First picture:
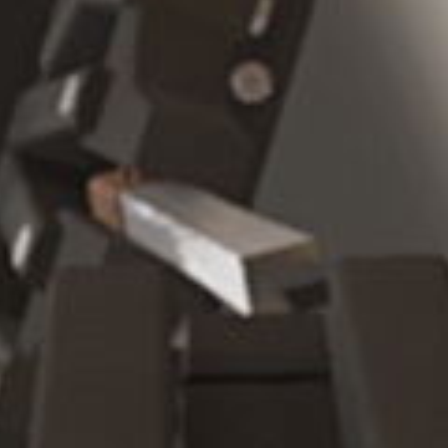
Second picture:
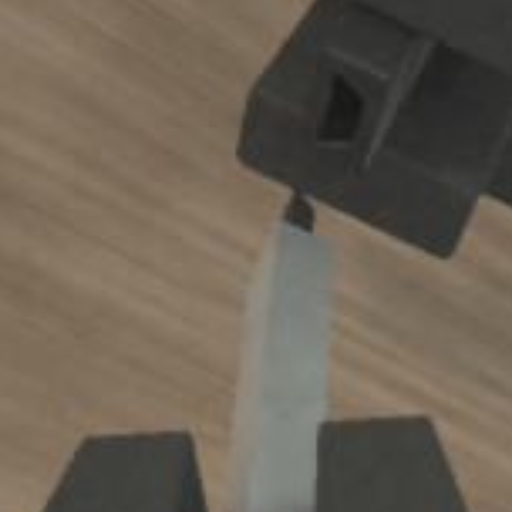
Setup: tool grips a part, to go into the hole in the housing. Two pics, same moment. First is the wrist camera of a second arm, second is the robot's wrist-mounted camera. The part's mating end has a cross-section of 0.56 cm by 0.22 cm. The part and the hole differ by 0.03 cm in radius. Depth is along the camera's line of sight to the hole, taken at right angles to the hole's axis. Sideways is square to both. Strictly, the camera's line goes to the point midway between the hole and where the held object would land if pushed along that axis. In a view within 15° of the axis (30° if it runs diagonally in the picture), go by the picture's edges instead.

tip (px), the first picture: (314, 295)
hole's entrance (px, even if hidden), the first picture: (256, 349)
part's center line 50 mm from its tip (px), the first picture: (160, 211)
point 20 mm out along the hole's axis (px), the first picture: (253, 235)
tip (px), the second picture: (294, 222)
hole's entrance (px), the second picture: (341, 116)
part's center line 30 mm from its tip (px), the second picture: (277, 421)
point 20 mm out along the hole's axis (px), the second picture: (253, 262)
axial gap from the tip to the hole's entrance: 8.8 mm
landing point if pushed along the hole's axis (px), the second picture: (329, 162)
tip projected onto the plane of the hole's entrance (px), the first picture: (320, 348)
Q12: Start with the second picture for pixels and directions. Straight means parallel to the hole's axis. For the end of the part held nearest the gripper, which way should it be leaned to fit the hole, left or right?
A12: left
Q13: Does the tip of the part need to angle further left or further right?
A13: Further right
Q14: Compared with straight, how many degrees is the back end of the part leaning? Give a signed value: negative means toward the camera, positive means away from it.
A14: -19.8°
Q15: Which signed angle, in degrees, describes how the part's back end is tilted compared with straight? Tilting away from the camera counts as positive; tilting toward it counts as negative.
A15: -19.8°
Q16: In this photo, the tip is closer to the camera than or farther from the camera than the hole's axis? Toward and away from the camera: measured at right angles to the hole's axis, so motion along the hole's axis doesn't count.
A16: farther
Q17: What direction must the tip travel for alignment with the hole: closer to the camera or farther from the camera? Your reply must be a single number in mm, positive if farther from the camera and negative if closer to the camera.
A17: -4.5
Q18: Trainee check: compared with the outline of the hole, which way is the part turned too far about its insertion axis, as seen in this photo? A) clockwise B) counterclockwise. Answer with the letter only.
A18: A
